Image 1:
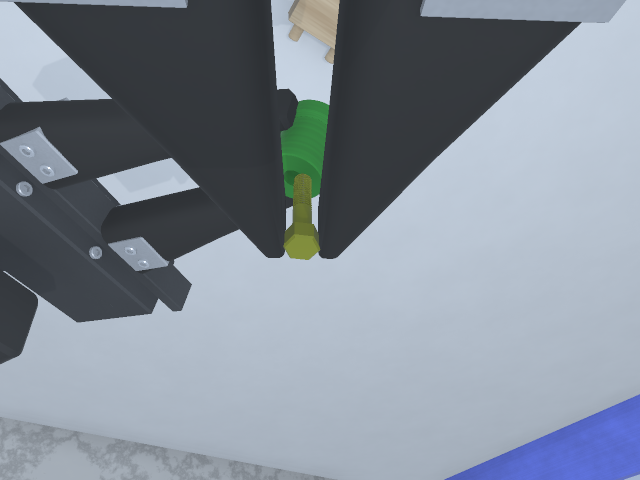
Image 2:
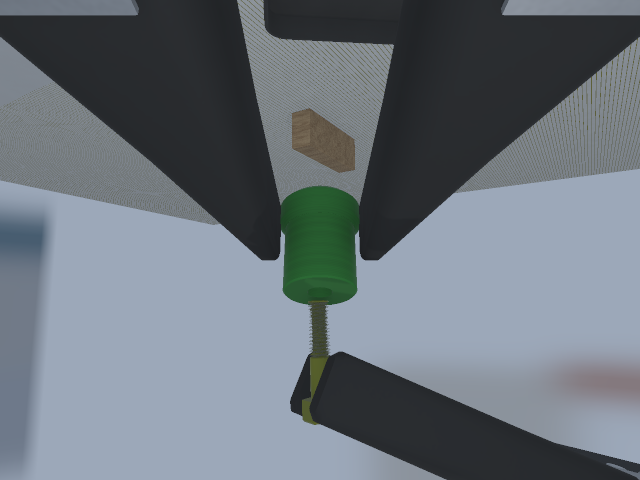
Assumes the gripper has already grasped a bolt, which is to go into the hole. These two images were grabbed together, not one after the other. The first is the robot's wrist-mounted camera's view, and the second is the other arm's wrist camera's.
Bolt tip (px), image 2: (318, 300)
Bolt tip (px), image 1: (302, 180)
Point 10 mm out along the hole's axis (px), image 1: (282, 203)
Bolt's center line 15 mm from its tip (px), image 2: (320, 366)
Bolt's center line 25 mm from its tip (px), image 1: (301, 243)
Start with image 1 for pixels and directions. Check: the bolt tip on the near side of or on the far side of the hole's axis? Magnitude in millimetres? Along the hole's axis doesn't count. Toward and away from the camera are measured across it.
Near side, 1.7 mm
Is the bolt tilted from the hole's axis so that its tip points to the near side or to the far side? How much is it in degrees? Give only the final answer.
Far side, 14 degrees
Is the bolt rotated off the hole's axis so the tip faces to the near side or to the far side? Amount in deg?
Far side, 14 degrees
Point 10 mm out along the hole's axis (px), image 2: (320, 334)
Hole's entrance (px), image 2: (320, 292)
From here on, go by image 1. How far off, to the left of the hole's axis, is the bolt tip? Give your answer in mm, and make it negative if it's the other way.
-2.6
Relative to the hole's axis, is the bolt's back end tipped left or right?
Right
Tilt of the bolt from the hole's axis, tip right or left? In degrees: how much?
Left, 12 degrees
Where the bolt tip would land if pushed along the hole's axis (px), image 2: (318, 297)
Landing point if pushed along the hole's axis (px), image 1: (303, 178)
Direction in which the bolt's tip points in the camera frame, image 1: [-0.02, -0.68, 0.73]
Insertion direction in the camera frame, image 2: [0.00, -0.87, 0.50]
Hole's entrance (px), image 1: (293, 178)
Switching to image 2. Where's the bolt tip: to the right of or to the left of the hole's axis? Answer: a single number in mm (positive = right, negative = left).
-0.4
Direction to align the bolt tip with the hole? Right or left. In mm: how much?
Right, 0.4 mm
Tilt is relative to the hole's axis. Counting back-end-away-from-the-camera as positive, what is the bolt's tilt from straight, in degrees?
19 degrees
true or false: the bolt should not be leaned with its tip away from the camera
false
